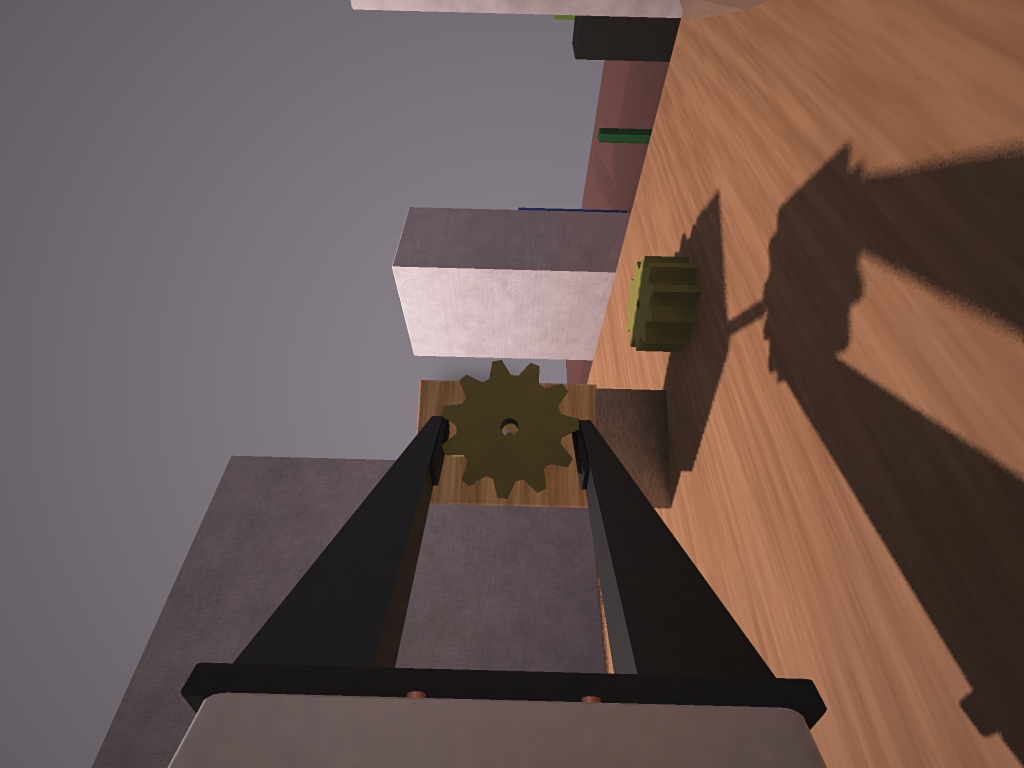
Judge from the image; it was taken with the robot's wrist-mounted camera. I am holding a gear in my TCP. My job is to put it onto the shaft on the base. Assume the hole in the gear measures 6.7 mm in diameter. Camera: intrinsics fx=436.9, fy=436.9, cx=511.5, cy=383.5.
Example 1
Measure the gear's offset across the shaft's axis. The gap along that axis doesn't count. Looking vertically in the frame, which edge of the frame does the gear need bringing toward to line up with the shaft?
The bottom edge
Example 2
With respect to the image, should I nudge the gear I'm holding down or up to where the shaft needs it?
down
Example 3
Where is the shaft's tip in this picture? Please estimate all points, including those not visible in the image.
(509, 436)
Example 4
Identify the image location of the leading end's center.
(509, 432)
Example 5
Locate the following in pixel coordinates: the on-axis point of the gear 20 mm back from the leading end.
(509, 428)
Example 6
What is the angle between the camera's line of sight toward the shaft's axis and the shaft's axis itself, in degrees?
4°
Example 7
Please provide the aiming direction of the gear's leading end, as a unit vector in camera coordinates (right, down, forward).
[0.00, 0.19, 0.98]
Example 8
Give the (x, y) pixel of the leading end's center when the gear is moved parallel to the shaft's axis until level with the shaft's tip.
(509, 433)
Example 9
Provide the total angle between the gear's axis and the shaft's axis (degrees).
0°
